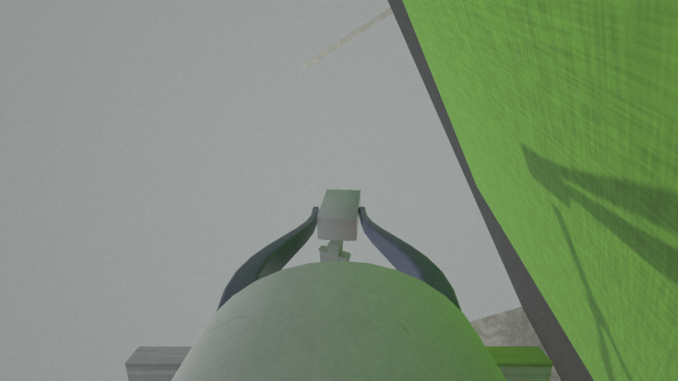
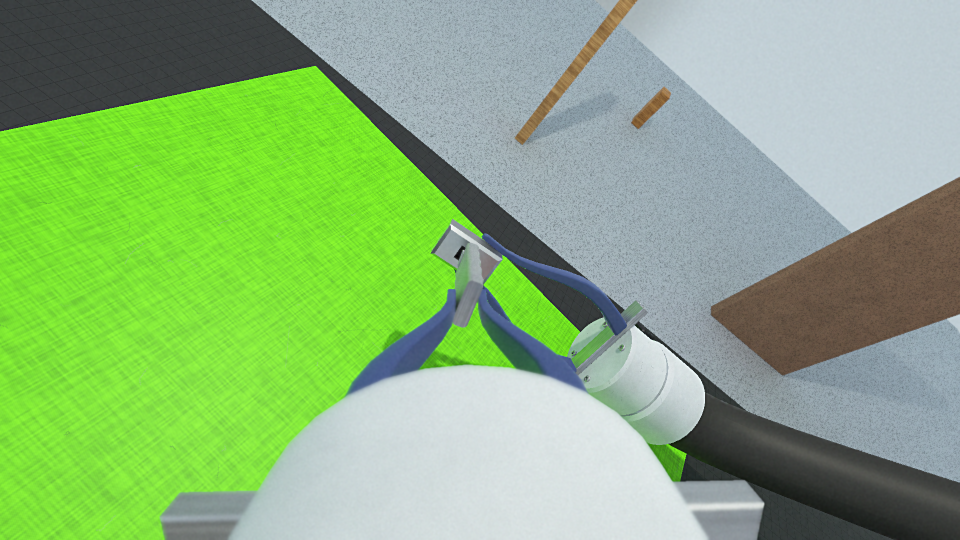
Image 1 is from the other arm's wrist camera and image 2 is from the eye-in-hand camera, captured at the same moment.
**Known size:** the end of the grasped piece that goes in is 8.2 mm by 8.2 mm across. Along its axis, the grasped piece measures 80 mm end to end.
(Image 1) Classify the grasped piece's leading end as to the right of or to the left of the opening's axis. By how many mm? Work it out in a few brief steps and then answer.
Leading end at (335, 242), opening at (340, 223)
Gap along the axis ≈ 14.4 mm
Pushed straight in, it lands at (334, 223)
Its miss has a component of 6.0 px to the left
Scale that way ≈ 1.55 px/mm
Offset = 6.0 / 1.55 = 3.9 mm
Answer: 3.9 mm left
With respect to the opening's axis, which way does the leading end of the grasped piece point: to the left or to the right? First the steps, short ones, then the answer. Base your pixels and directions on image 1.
Leading end at (335, 242)
10 mm back along its center line: (334, 254)
If it were straight, that would be at (335, 254)
The difference has a component of 1.5 px to the left
At about 1.47 px/mm, that's 1.5 / 1.47 = 1.0 mm
Its rear end leans asin(1.0 / 10) = 6° that way, so its leading end points to the right
Answer: Right
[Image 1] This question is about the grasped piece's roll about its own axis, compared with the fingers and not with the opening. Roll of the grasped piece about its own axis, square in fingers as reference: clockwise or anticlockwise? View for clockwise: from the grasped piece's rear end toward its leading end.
Clockwise
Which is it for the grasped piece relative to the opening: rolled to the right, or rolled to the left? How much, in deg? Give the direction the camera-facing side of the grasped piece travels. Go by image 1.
13 degrees left
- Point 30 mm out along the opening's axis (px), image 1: (341, 261)
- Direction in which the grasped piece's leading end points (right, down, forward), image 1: [0.08, -0.90, -0.43]
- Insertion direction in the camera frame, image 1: [-0.02, -0.91, -0.42]
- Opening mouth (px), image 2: (464, 255)
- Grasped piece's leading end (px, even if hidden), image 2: (466, 258)
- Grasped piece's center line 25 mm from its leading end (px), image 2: (467, 269)
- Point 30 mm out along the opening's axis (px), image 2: (460, 272)
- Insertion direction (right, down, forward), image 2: [0.03, -0.34, 0.94]
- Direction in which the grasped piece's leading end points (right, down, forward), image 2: [-0.03, -0.26, 0.97]
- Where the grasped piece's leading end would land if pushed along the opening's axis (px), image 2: (468, 251)
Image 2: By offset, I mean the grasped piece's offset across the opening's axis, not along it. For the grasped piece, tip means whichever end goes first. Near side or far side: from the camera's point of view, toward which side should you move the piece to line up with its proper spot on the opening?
Far side
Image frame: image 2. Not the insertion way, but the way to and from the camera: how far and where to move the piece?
3.3 mm farther from the camera
